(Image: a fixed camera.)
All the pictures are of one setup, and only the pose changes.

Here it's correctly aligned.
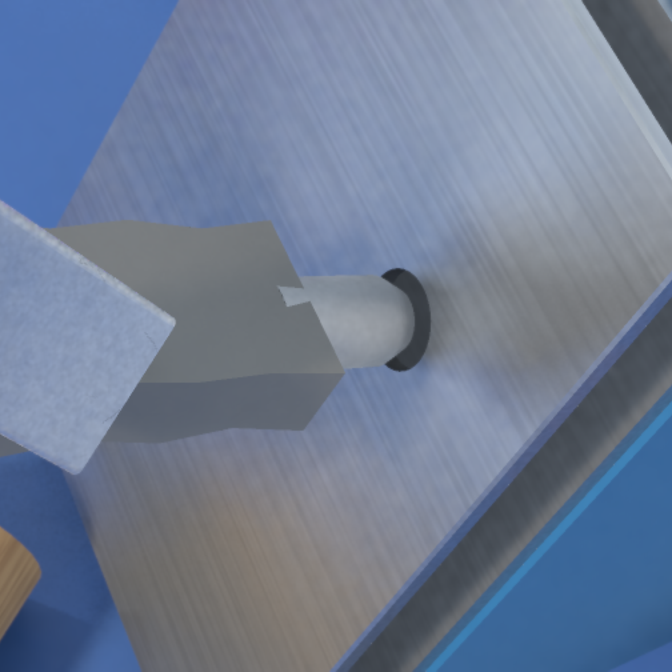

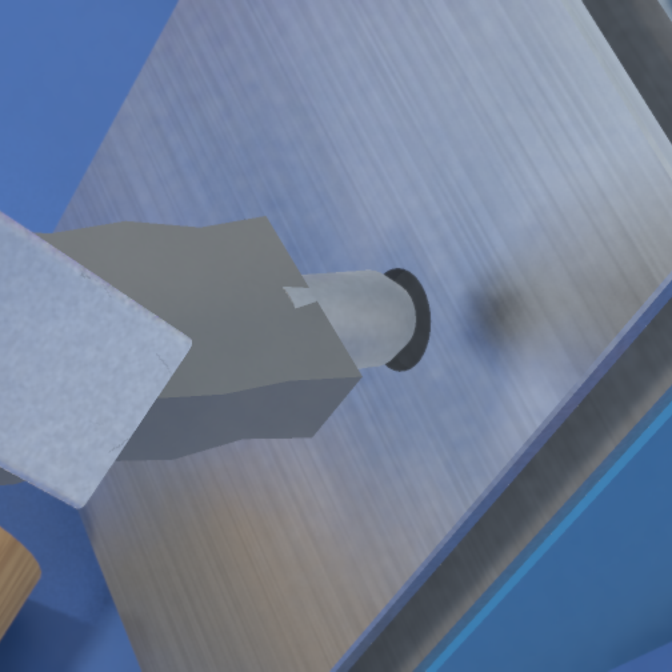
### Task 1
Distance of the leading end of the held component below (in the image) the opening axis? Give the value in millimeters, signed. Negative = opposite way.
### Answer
-0.4
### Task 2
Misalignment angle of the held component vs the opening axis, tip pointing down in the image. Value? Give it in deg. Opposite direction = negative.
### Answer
-2.3
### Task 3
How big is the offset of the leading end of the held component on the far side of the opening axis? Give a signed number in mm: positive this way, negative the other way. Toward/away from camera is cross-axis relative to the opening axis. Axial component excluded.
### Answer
-7.4
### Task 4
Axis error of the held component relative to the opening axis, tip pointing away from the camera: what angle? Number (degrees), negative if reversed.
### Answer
6.8
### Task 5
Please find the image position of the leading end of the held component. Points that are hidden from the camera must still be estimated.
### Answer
[391, 316]
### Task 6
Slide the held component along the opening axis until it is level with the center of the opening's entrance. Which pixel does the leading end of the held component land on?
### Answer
[441, 314]
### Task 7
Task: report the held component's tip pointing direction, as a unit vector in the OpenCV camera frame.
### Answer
[0.64, -0.07, 0.76]

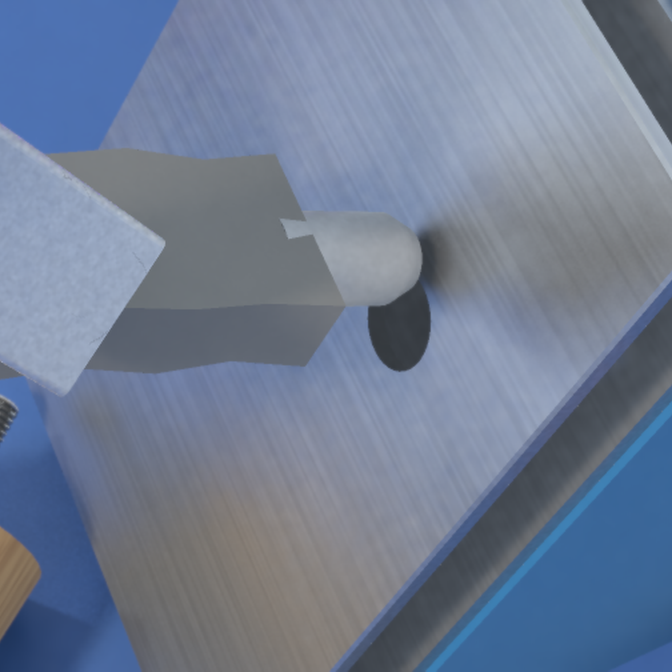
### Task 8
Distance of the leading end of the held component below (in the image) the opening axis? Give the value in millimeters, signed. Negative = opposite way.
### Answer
-6.5
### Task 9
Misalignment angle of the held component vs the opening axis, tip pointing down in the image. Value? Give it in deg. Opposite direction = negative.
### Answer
0.5
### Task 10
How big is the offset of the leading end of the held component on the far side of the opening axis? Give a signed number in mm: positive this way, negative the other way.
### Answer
-3.4
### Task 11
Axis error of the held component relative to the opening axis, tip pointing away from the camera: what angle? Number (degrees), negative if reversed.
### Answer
-2.2
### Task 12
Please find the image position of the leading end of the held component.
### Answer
[402, 258]
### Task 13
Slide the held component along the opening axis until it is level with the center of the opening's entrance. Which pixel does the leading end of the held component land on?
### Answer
[416, 258]
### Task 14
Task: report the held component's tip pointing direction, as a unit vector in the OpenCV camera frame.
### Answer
[0.76, -0.02, 0.65]
